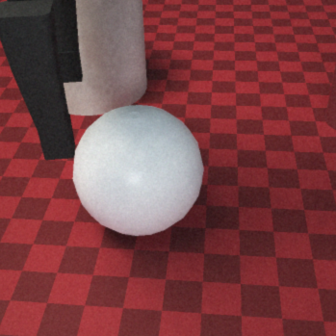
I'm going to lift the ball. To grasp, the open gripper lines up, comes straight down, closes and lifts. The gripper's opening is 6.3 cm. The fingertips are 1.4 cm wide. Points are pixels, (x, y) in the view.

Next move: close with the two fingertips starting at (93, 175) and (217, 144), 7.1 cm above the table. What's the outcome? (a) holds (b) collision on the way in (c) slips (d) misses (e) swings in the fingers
d
